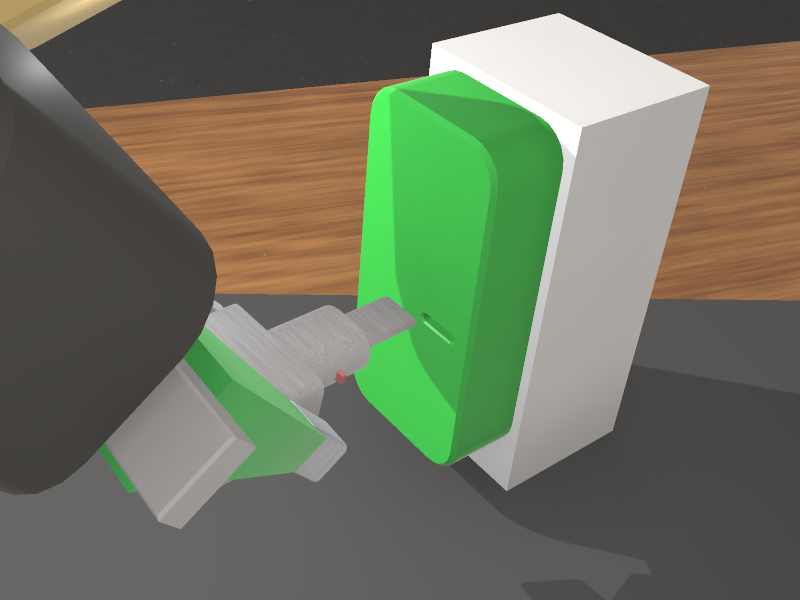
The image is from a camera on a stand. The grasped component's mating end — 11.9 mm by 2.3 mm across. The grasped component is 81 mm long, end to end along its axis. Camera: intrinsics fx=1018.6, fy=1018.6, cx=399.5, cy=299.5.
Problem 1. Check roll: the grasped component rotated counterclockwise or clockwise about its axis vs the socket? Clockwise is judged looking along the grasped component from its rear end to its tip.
Clockwise

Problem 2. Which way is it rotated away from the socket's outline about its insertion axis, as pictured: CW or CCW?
CW

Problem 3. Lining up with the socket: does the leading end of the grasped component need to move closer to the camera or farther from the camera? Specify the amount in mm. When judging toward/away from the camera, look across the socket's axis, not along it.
3.6 mm closer

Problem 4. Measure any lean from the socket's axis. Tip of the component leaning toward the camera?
No

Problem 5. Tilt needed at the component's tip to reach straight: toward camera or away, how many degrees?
Toward, 9°

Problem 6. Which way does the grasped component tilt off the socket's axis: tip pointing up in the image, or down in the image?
Up

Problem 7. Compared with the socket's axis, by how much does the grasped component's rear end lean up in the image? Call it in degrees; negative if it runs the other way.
-2
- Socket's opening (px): (437,328)
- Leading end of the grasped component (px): (400,310)
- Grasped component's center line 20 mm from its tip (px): (343,337)
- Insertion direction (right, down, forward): [0.79, -0.32, 0.53]
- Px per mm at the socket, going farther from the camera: 2.2

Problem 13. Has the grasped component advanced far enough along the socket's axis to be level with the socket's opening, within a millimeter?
No
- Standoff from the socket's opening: 5.8 mm
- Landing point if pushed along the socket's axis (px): (418,303)
